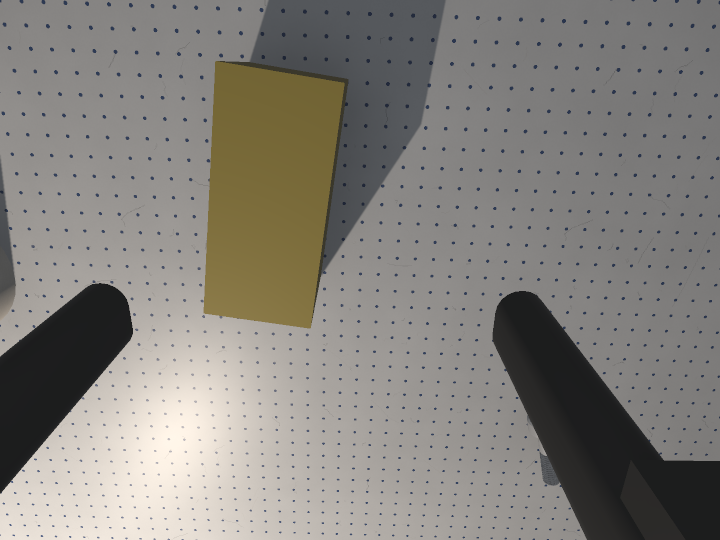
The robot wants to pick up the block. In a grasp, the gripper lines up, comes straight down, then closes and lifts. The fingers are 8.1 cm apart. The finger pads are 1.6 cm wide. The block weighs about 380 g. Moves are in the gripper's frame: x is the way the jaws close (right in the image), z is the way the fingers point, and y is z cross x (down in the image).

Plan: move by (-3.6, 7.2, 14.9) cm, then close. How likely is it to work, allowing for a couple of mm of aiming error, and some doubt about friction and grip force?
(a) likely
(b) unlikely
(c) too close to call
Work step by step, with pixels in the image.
Open fingertips: (201, 306) and (348, 309)
Their height above the table: 4.0 cm
Way in: clear.
The fingers overlap it by 2.7 cm from their tips.
They only catch its edge, so the first finger pushes it aside.
Answer: b
